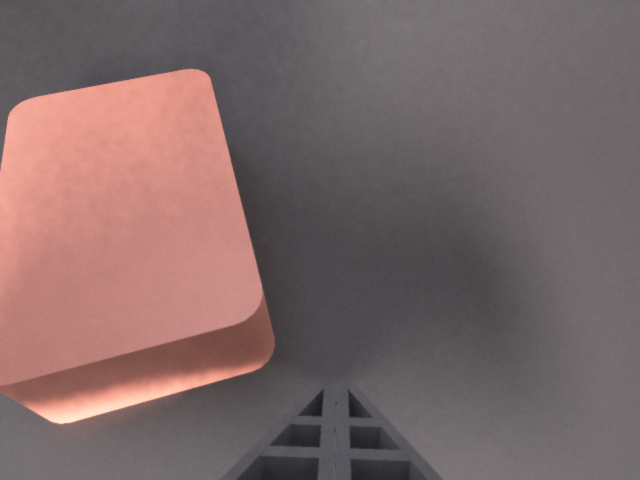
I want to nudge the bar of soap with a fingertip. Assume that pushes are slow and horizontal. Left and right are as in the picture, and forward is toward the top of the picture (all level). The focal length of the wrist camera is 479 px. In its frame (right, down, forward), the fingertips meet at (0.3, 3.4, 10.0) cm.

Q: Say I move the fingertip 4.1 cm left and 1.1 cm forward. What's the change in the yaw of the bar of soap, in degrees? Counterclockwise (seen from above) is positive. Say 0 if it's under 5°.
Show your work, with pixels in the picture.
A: The push goes from (335, 405) to (150, 355).
In the picture, it goes mostly left.
The center of mass is at (134, 222). Projected to the push's height, it's at (137, 227).
The push's line passes below the center of mass.
Pushing left, below the center of mass, turns it clockwise.
Answer: -12

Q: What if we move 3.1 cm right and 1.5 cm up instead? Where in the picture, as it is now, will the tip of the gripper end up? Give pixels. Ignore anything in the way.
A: (509, 379)

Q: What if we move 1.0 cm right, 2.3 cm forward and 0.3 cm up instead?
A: (378, 301)

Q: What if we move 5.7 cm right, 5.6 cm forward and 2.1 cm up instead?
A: (569, 138)

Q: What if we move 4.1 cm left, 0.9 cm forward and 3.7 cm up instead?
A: (73, 282)
